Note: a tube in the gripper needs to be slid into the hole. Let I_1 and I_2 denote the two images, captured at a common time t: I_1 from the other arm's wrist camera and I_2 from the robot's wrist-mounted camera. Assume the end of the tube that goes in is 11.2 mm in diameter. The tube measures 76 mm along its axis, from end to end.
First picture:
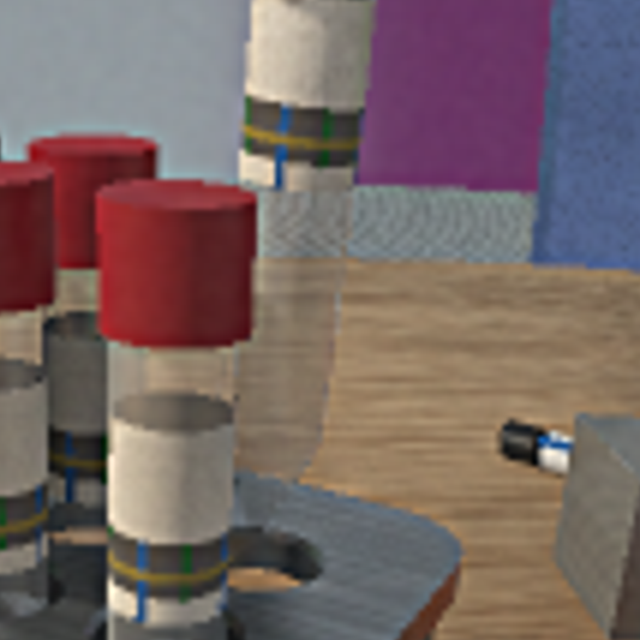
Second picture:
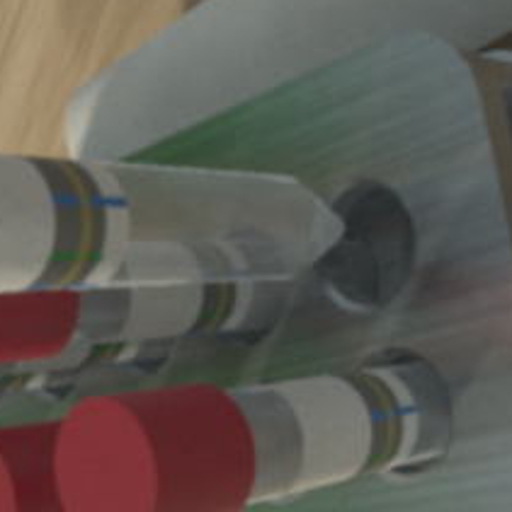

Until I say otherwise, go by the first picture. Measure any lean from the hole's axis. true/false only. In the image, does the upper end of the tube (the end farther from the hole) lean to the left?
false

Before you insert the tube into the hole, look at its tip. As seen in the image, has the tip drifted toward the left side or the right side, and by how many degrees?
The left side, 3 degrees

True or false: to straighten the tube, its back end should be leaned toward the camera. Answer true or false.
false

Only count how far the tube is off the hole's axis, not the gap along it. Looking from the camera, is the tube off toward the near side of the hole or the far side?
Far side

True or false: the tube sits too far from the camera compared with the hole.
True

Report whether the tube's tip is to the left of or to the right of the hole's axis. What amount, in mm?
Right, 0.1 mm
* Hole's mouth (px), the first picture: (254, 556)
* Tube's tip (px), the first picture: (257, 520)
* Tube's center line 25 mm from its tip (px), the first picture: (284, 299)
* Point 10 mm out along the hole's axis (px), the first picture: (259, 470)
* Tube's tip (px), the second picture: (334, 228)
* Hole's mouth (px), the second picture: (361, 245)
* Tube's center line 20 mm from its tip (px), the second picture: (216, 226)
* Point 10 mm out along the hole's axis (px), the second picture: (304, 246)
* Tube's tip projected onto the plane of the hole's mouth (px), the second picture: (352, 228)
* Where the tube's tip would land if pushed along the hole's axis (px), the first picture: (255, 547)

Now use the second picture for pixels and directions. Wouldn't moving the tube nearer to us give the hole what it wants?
Yes

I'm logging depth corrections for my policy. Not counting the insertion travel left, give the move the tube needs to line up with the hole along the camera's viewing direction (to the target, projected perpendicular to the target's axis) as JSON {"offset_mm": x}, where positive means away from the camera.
{"offset_mm": -1.3}
